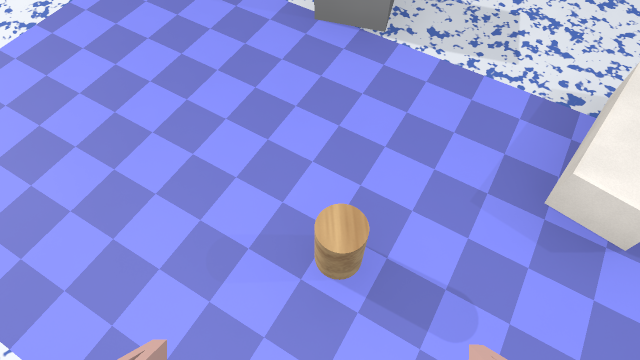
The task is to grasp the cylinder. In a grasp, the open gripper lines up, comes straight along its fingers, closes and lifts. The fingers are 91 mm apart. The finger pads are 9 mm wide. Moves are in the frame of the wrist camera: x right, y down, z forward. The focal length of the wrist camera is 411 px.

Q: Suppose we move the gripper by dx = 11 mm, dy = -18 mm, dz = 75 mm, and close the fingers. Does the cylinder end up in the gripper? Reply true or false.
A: true

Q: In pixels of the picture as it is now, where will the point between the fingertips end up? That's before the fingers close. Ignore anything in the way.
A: (341, 253)
